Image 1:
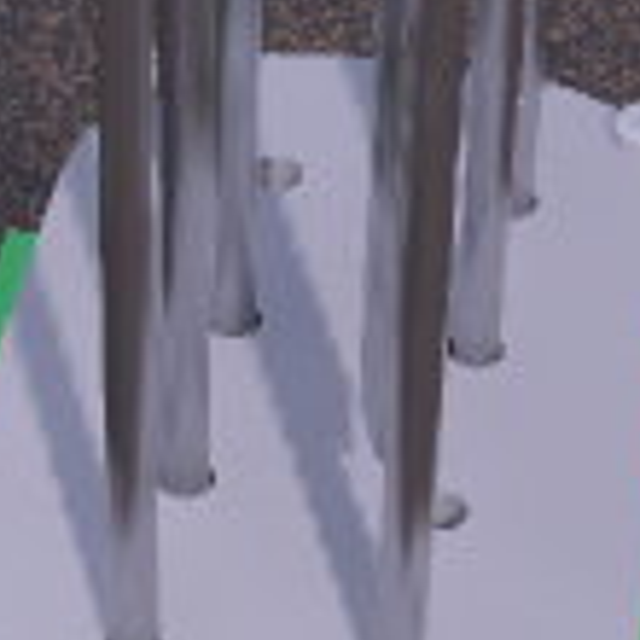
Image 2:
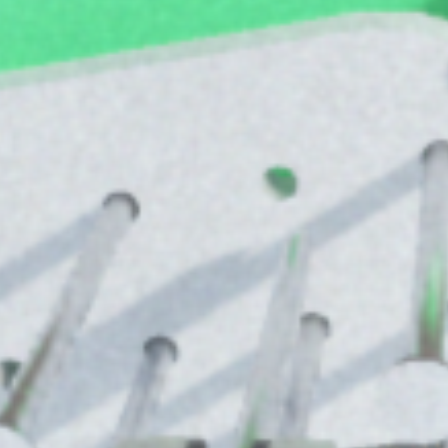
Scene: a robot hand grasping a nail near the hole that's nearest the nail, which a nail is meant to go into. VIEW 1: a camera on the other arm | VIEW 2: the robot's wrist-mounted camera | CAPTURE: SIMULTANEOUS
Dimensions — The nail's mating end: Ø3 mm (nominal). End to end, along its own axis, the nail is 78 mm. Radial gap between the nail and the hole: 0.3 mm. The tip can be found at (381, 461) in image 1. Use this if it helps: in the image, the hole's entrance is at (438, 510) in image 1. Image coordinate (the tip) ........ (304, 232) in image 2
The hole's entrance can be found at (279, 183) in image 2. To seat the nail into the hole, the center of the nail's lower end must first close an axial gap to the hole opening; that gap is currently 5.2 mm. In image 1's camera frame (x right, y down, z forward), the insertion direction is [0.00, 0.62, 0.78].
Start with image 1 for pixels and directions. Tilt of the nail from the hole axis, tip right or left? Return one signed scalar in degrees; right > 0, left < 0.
0
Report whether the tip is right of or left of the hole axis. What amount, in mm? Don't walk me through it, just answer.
left, 3.7 mm
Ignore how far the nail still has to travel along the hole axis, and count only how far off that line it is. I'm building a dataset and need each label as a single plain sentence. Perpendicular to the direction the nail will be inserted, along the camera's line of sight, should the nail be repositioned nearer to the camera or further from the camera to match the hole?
It should be repositioned further from the camera.
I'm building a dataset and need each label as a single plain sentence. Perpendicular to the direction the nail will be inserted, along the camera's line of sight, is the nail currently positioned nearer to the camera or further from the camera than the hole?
It is positioned nearer to the camera.
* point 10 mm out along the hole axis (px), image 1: (447, 382)
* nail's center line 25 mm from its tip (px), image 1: (399, 110)
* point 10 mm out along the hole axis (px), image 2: (267, 221)
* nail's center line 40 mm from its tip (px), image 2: (254, 433)
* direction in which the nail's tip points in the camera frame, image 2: [0.02, -0.45, 0.89]
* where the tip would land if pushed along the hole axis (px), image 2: (308, 212)
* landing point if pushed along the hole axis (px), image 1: (377, 527)
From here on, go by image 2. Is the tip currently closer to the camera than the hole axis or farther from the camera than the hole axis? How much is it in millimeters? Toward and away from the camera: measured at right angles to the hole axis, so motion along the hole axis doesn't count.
farther, 2.1 mm
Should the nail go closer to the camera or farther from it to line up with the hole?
Closer
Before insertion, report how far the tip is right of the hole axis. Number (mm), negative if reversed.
3.5
